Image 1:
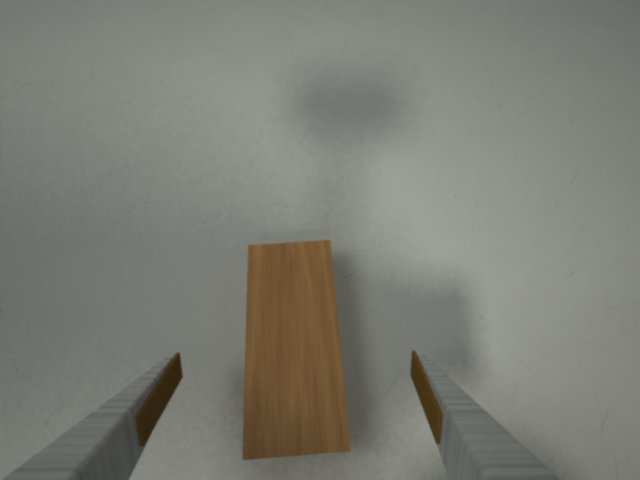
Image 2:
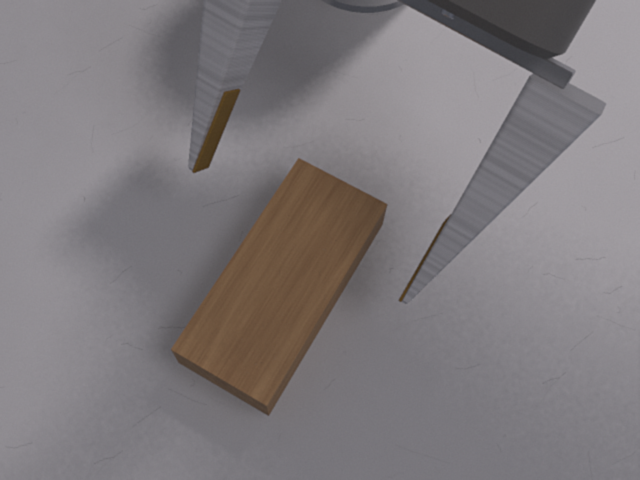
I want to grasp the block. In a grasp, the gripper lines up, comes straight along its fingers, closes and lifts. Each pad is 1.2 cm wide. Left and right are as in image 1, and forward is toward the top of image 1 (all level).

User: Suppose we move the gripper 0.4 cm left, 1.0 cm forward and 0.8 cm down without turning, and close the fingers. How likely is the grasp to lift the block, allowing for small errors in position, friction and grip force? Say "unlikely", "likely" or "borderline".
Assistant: borderline
